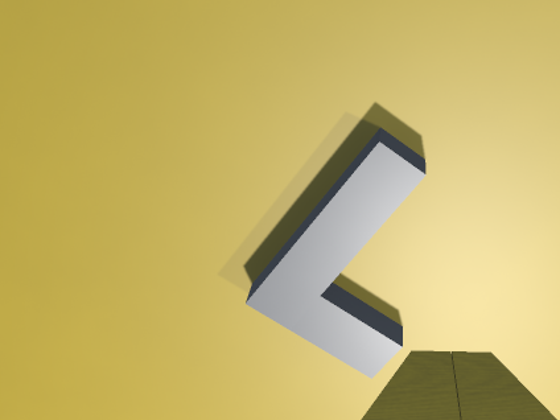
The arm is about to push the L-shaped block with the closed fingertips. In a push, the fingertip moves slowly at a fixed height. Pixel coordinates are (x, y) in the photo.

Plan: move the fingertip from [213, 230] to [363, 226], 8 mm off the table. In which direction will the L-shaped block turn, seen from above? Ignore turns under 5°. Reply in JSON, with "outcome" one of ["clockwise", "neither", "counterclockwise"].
{"outcome": "clockwise"}
